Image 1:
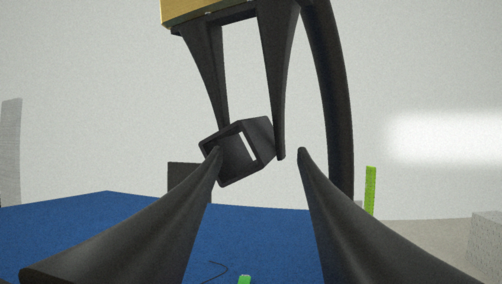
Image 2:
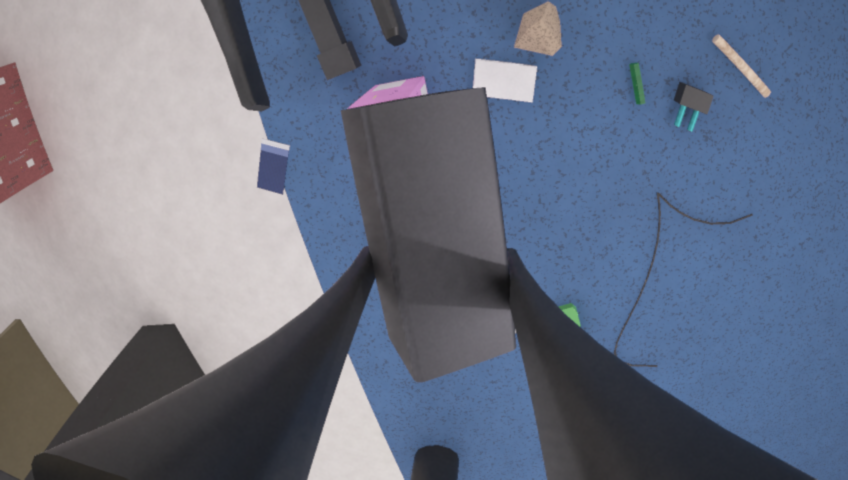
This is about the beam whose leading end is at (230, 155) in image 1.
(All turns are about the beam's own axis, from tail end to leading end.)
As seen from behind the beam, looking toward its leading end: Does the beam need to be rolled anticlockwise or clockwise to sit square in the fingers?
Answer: Anticlockwise

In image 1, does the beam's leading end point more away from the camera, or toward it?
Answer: Toward
